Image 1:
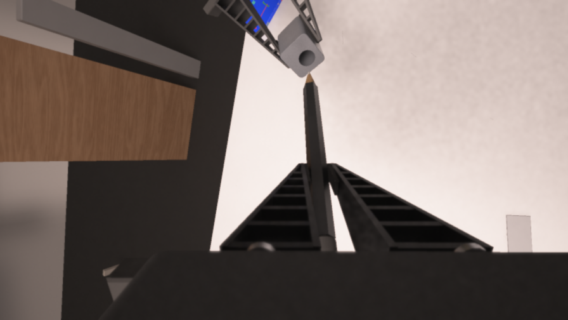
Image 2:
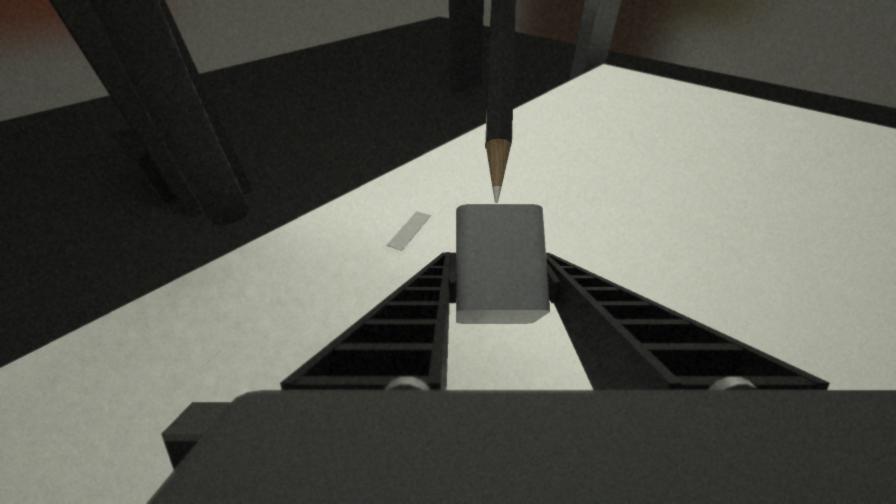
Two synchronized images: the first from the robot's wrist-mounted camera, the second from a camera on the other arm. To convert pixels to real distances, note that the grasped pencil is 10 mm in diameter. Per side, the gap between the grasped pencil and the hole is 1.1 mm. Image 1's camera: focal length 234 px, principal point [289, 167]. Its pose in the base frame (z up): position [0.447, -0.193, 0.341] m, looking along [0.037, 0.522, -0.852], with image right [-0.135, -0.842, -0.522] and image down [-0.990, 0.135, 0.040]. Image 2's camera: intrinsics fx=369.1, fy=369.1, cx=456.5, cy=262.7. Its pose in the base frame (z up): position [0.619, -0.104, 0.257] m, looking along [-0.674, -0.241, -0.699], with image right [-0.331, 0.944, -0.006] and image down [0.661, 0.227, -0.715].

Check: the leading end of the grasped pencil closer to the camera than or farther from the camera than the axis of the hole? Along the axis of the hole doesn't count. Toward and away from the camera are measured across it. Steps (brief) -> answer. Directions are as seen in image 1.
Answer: Image 1: leading end at [308, 72], hole at [306, 58]
Image 2: leading end at [496, 202], hole at [488, 226]
Let g be the gap along the axis, d the offset away from image 1's camera, and s the offset to the right in image 1
s ≈ -1.3 mm
In image 1 it looks 9.2 mm out along the axis: 0.5 g + 0.87 d + 0.01 s = 9.2
In image 2 it looks 7.6 mm out along the axis: 0.92 g - 0.36 d - 0.12 s = 7.6
Solving: g = 10.0 mm, d = 4.8 mm
Answer: Farther

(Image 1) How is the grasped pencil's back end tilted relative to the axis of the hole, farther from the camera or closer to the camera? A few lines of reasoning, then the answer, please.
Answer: Leading end at [308, 72]
50 mm back along its center line: [312, 116]
If it were straight, that would be at [321, 119]
The difference has a component of 4.8 px closer to the camera
At about 1.24 px/mm, that's 4.8 / 1.24 = 3.9 mm
Its back end leans asin(3.9 / 50) = 4° that way, so its leading end points farther from the camera
Answer: Closer

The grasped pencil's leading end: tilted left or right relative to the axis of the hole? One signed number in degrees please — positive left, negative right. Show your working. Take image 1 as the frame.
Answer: Leading end at [308, 72]
50 mm back along its center line: [312, 116]
If it were straight, that would be at [321, 119]
The difference has a component of 7.7 px left
At about 1.7 px/mm, that's 7.7 / 1.7 = 4.5 mm
Its back end leans asin(4.5 / 50) = 5° that way, so its leading end points right
Answer: -5
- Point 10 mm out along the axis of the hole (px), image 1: [309, 65]
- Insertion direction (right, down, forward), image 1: [-0.10, -0.80, 0.59]
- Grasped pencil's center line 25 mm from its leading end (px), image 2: [498, 132]
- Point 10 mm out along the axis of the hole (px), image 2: [487, 196]
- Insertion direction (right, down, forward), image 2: [0.00, 0.96, -0.29]
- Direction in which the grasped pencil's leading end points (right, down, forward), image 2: [-0.05, 0.98, -0.18]
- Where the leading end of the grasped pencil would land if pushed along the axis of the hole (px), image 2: [497, 230]
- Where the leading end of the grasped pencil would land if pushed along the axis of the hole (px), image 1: [306, 64]

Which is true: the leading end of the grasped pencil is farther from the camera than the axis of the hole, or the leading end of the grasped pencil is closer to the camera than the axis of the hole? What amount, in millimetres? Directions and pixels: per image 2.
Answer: 4.3 mm farther

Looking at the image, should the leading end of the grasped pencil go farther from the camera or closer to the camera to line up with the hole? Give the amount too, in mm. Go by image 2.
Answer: 4.3 mm closer

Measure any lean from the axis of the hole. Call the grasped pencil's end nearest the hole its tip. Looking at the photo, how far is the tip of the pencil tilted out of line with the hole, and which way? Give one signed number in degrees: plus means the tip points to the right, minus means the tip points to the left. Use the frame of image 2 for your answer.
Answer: -4°

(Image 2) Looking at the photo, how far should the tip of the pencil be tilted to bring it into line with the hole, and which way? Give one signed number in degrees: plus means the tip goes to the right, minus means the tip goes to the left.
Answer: 4°
